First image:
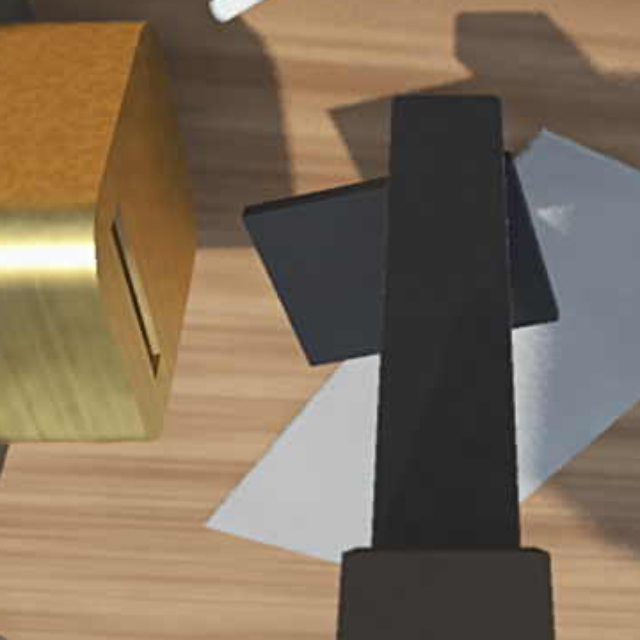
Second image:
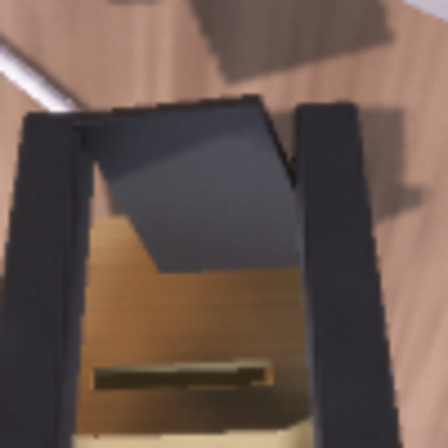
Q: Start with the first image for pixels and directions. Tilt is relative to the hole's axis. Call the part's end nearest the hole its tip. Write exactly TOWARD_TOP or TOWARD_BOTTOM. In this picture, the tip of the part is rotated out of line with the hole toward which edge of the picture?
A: TOWARD_BOTTOM
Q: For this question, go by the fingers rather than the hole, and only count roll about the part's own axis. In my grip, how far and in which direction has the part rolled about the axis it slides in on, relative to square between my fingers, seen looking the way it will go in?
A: 11° clockwise
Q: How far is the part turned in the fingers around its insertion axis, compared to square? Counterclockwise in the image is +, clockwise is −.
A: -11°
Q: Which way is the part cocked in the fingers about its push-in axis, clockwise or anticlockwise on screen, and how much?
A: clockwise, 11°
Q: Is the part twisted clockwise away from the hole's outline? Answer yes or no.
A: Yes
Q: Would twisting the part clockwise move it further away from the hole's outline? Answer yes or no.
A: Yes
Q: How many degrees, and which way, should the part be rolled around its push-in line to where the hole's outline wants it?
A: 11° counterclockwise.
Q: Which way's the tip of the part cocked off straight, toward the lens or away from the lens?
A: Away
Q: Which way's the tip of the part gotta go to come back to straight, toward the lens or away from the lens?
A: Toward
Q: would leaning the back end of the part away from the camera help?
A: yes
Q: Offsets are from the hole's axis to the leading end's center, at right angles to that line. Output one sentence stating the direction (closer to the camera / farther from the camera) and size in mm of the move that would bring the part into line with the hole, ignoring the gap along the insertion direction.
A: Move it 12.9 mm closer to the camera.
